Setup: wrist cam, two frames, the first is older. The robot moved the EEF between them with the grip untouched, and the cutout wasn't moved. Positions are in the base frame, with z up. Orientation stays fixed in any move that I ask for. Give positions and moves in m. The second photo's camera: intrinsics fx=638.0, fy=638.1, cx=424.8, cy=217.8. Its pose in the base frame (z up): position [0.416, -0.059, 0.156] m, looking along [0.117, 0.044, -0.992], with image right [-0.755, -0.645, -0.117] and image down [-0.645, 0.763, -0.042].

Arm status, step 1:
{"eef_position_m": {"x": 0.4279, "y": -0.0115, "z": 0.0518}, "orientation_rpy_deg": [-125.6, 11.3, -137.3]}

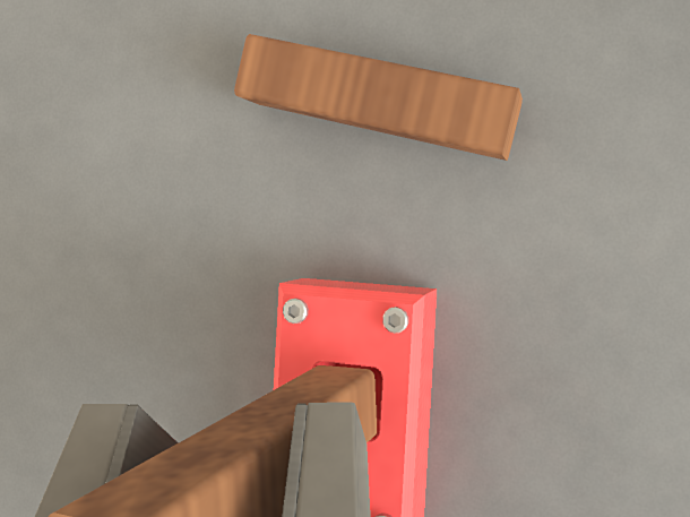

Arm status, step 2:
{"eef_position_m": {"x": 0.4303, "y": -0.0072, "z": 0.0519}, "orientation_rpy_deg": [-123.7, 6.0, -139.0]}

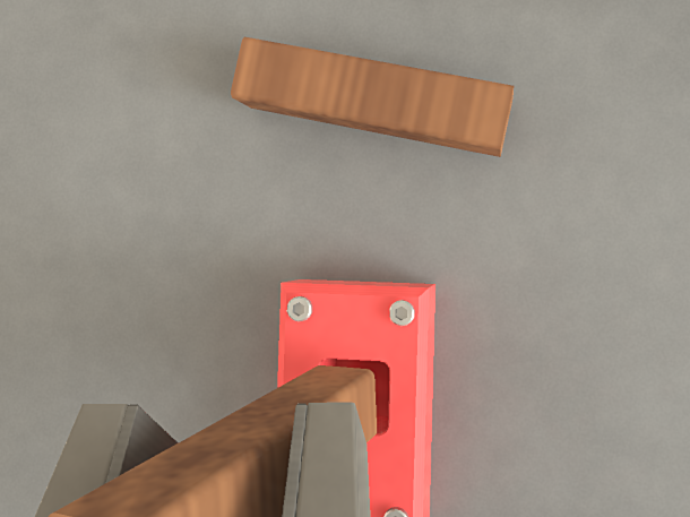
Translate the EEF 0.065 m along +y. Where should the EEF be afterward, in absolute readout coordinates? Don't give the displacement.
{"x": 0.4303, "y": 0.0578, "z": 0.0519}
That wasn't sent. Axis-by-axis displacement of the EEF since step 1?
{"x": 0.0024, "y": 0.0043, "z": 0.0001}
